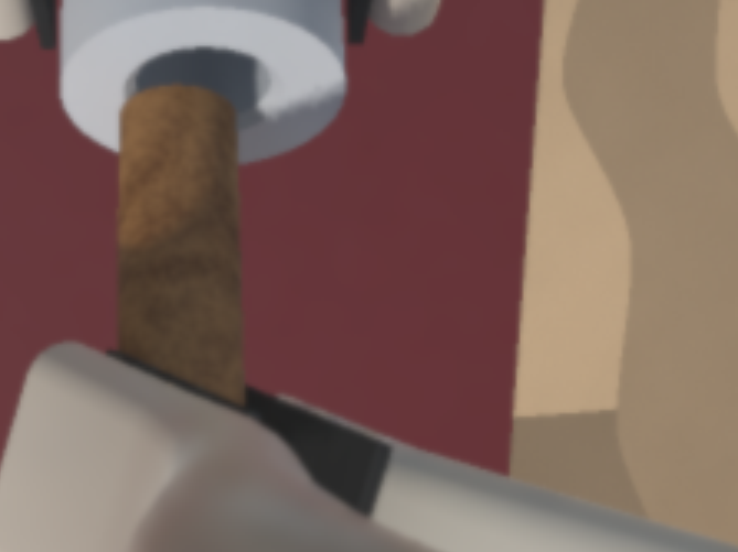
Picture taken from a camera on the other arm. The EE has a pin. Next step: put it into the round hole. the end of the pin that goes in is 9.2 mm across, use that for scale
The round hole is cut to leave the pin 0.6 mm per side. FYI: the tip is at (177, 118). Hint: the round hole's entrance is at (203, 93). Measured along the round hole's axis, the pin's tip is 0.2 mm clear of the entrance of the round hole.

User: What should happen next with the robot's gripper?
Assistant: Shift the pin 2.0 mm right and 3.2 mm towards the camera. Then push it straight in.
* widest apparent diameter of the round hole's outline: 135 px
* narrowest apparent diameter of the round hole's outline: 75 px
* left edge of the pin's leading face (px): (118, 118)
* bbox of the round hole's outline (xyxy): [136, 54, 270, 129]
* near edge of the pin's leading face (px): (176, 85)
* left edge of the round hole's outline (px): (135, 93)
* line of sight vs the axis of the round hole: 57°
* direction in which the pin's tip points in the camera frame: [-0.03, -0.92, 0.38]
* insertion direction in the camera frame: [-0.03, -0.92, 0.38]
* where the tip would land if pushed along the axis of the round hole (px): (177, 116)
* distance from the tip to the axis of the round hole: 3.8 mm
